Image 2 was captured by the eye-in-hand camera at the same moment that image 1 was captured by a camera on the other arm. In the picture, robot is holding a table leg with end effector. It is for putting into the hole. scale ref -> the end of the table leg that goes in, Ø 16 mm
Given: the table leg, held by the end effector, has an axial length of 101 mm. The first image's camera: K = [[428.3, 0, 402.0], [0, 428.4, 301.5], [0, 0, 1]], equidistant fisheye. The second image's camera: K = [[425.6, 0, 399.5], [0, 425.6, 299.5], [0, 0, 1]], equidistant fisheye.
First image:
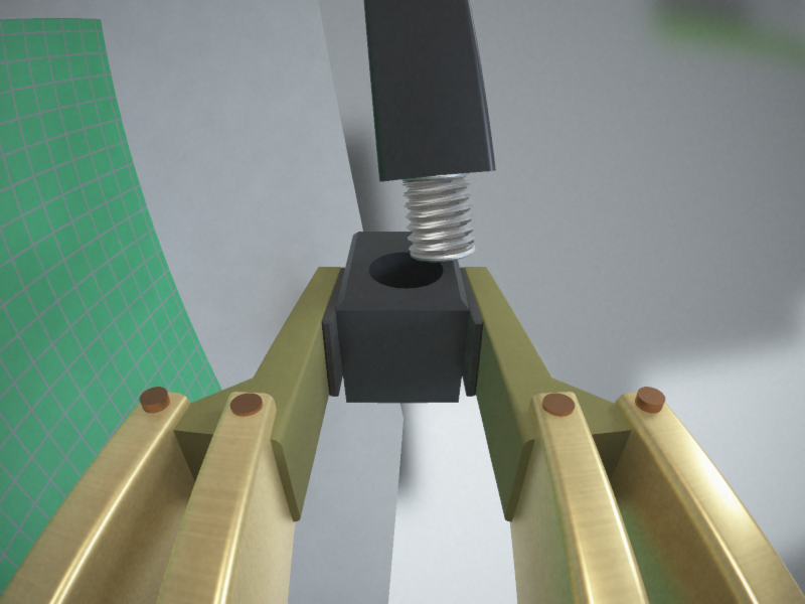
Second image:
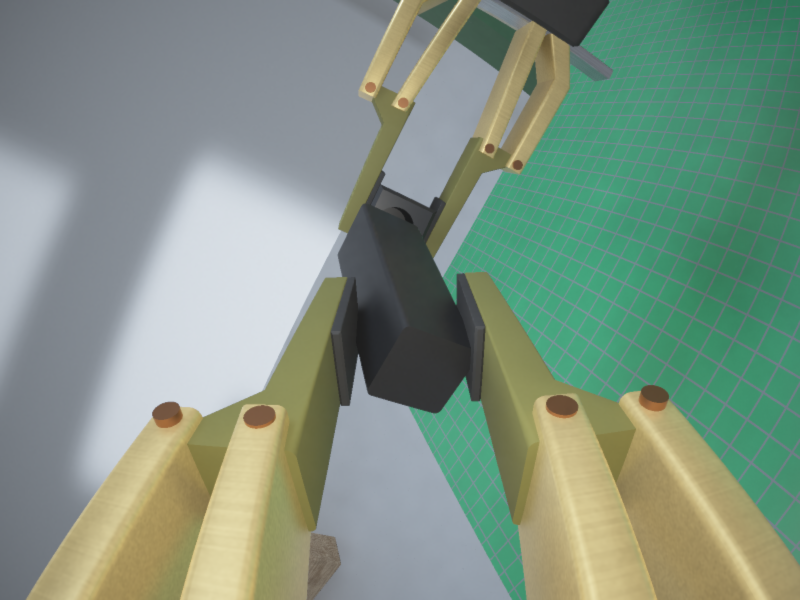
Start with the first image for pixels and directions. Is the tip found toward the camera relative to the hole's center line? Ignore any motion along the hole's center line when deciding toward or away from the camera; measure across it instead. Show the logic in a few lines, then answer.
Tip at (442, 253), hole at (406, 268)
Gap along the axis ≈ 2.0 mm
Pushed straight in, it lands at (442, 260)
Its miss has a component of 9.1 px away from the camera
Scale that way ≈ 2.06 px/mm
Offset = 9.1 / 2.06 = 4.4 mm
Answer: No

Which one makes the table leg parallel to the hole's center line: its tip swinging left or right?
Left

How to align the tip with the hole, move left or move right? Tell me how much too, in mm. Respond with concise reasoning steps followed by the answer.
Tip at (442, 253), hole at (406, 268)
Gap along the axis ≈ 2.0 mm
Pushed straight in, it lands at (442, 260)
Its miss has a component of 36.2 px right
Scale that way ≈ 4.28 px/mm
Offset = 36.2 / 4.28 = 8.5 mm
Answer: Left, 8.5 mm

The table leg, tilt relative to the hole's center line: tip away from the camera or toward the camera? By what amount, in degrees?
Toward, 13°
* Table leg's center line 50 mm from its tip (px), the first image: (419, 40)
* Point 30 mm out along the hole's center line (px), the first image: (406, 139)
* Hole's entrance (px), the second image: (394, 226)
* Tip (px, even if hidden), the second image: (372, 226)
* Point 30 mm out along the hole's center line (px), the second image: (406, 230)
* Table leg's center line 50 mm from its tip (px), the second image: (389, 275)
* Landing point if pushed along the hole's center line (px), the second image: (372, 226)
